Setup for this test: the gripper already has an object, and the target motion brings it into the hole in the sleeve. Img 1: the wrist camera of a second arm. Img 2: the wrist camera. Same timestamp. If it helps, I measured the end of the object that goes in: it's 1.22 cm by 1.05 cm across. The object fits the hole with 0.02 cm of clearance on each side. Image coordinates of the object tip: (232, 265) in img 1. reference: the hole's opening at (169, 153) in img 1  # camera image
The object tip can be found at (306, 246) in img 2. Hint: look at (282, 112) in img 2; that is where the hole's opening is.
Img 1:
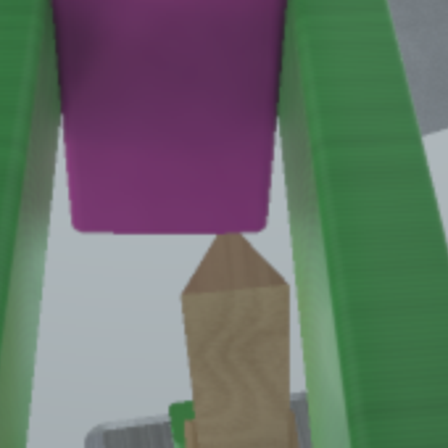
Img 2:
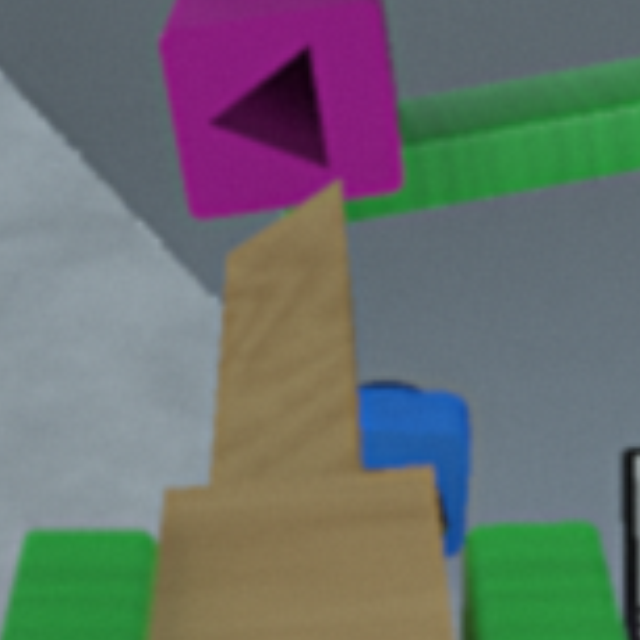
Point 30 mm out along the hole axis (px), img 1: (169, 302)
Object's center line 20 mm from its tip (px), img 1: (237, 351)
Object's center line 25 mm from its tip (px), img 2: (308, 379)
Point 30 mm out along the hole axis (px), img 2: (269, 214)
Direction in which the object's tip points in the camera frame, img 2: [0.03, -0.31, 0.95]
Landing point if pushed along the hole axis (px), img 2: (311, 179)
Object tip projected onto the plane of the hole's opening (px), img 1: (238, 165)

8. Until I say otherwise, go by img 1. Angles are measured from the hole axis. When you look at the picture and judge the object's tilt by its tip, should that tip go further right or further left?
The tip should go further right.

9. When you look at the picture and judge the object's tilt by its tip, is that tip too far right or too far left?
The tip is too far left.

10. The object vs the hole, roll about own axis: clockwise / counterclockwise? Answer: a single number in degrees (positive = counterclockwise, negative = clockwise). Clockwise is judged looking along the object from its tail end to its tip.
-3

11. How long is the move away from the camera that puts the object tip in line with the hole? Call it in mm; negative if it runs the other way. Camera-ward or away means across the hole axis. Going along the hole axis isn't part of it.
1.4

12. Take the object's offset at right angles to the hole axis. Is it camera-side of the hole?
Yes.

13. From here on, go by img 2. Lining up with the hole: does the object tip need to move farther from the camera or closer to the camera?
Closer
